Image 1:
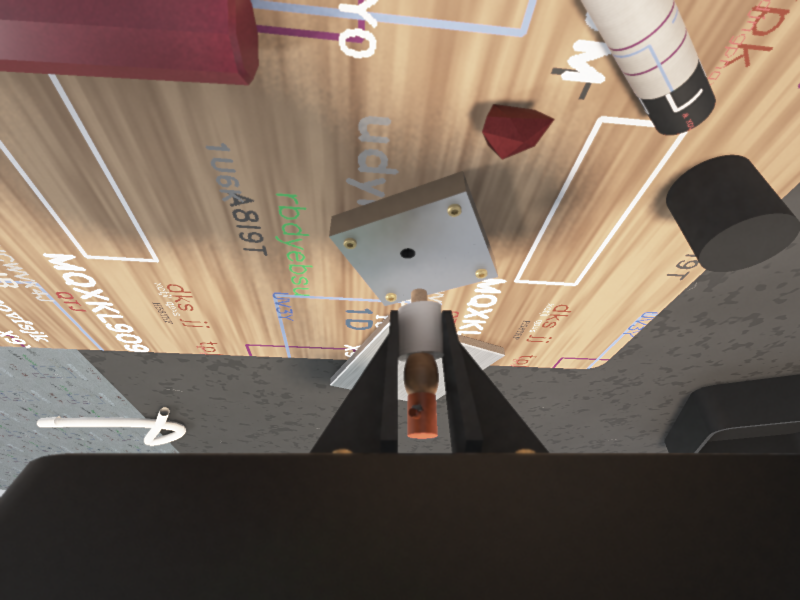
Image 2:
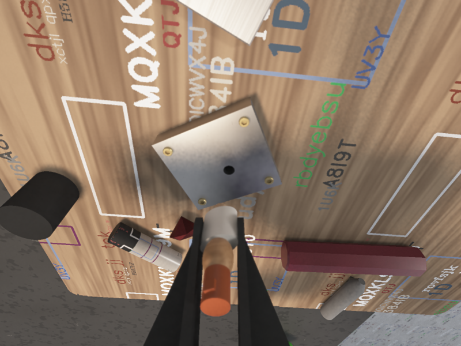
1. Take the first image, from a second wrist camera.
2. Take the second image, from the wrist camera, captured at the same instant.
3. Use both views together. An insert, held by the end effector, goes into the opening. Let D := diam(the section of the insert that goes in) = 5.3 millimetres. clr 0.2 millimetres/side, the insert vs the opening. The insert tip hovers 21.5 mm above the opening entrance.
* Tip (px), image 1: (419, 292)
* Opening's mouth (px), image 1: (407, 253)
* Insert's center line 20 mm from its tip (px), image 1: (420, 349)
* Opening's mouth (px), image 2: (229, 170)
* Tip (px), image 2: (221, 207)
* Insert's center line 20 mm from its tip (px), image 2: (219, 240)
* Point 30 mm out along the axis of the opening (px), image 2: (228, 214)
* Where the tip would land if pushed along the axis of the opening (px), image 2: (222, 177)
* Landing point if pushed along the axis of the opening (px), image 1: (417, 244)
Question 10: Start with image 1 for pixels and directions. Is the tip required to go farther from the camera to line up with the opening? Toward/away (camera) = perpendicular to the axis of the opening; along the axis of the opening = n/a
Yes
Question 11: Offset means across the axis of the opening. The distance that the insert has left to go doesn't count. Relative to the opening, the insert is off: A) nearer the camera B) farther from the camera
A
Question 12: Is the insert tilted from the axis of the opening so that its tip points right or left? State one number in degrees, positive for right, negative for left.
1
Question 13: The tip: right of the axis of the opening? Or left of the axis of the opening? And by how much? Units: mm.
3 mm right
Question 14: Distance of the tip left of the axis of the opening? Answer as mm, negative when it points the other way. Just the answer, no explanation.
-3
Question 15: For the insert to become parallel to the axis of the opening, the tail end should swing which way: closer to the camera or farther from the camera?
Closer
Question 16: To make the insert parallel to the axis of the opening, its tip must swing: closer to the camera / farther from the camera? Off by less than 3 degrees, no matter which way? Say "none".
Farther
